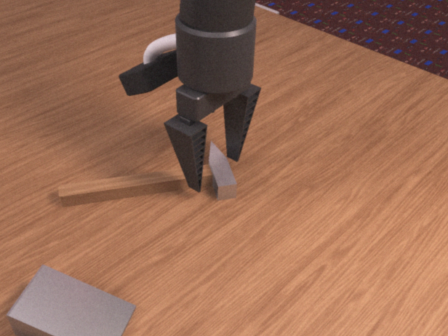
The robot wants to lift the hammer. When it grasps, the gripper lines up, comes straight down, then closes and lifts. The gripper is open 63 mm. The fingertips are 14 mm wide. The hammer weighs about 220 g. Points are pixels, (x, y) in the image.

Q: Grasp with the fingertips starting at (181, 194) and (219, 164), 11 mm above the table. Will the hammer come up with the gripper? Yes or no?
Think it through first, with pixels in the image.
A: Way in: a finger hits the hammer at (215, 155).
Answer: No
